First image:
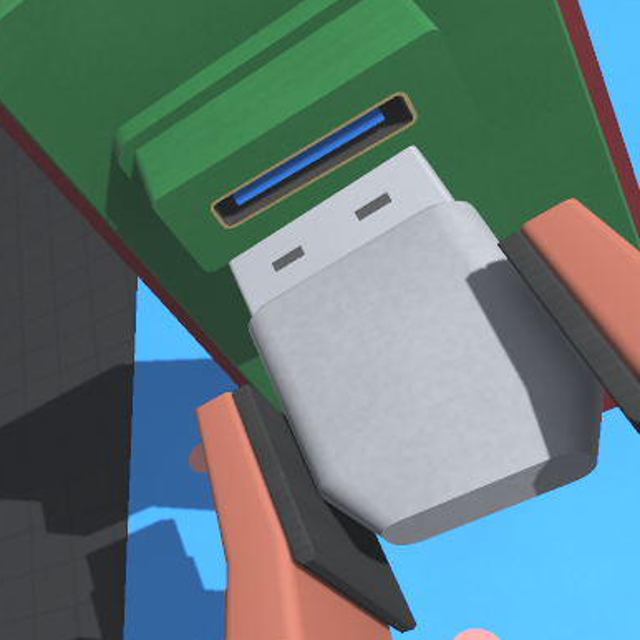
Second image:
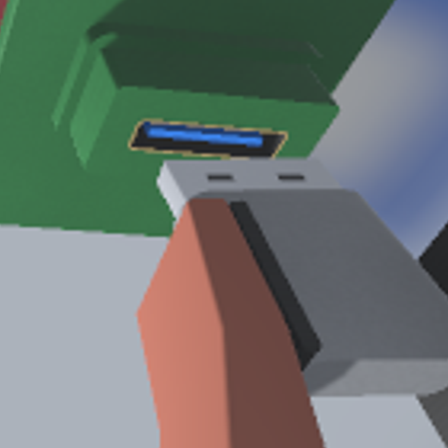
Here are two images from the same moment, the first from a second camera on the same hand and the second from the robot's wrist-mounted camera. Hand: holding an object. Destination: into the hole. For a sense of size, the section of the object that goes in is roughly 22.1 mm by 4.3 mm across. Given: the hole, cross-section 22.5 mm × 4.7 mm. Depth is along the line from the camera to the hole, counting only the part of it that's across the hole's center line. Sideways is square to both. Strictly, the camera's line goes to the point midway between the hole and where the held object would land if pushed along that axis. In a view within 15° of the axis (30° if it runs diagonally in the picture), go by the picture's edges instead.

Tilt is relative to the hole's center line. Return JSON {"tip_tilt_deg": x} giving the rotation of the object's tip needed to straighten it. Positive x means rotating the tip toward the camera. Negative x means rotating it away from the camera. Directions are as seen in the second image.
{"tip_tilt_deg": 3}

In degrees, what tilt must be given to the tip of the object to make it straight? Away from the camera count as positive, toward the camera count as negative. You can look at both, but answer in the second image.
-3°
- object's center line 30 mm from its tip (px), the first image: [441, 426]
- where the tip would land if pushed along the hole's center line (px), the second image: [218, 138]
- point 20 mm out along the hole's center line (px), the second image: [256, 232]

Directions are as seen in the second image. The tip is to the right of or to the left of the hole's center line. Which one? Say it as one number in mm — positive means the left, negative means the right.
-1.4

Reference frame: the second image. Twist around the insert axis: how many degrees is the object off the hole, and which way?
6°, counterclockwise

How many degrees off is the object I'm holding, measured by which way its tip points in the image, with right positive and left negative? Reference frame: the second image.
-3°

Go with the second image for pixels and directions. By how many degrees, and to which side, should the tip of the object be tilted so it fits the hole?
3° to the right
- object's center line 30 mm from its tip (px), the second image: [338, 322]
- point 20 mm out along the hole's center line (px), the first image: [374, 277]
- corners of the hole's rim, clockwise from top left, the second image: [141, 121], [287, 134], [270, 159], [129, 147]
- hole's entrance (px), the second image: [207, 140]
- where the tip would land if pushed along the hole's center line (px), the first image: [299, 174]
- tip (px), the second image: [236, 170]
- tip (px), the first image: [322, 214]
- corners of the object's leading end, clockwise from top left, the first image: [226, 261], [412, 142], [428, 163], [244, 277]
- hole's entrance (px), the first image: [309, 164]
